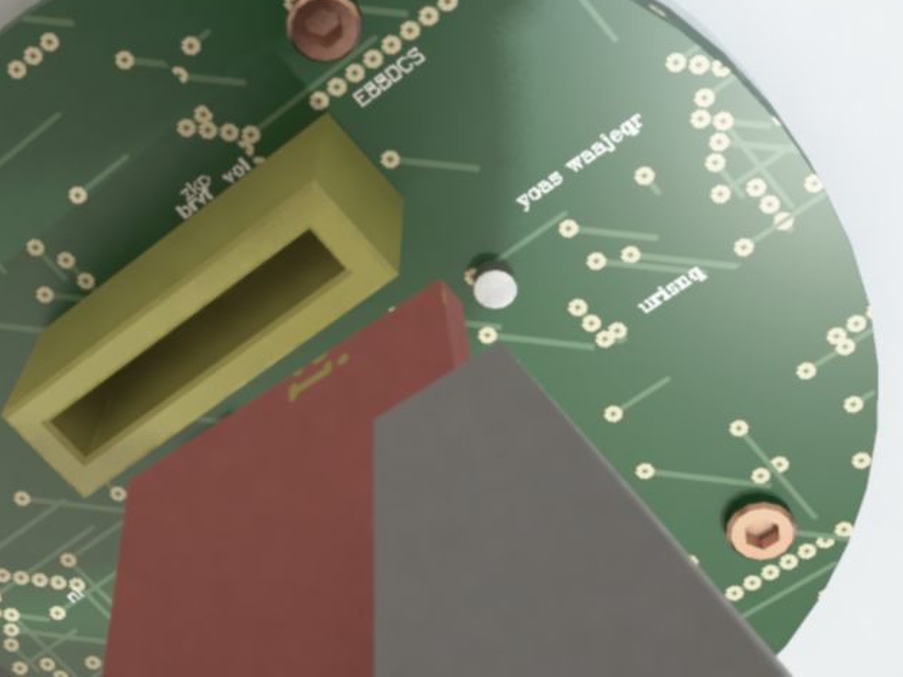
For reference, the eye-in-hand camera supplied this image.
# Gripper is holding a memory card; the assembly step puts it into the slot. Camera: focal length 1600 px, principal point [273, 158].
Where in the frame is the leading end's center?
[289, 392]
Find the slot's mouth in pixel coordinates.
[192, 350]
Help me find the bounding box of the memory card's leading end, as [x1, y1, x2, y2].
[129, 276, 461, 498]
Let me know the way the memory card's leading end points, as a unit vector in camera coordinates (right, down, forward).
[0.01, -0.47, 0.88]
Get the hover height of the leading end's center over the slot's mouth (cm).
1.79
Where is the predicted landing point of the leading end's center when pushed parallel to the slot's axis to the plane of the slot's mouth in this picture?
[313, 262]
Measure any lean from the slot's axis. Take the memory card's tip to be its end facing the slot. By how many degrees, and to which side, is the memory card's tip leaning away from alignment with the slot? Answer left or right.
6 degrees, left
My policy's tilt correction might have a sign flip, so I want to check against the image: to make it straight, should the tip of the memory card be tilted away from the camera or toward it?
The tip should be tilted away from the camera.
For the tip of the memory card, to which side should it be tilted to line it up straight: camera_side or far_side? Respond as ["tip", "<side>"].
["tip", "far_side"]
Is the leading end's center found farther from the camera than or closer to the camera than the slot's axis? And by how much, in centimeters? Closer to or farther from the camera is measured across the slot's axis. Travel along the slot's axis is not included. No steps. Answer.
0.93 cm closer
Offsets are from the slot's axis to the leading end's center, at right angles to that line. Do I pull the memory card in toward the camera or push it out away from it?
Push it out away from the camera, 9.3 mm.
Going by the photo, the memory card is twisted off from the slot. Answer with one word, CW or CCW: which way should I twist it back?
CCW
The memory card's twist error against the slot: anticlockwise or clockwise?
The twist error is clockwise.
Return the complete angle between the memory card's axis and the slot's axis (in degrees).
8
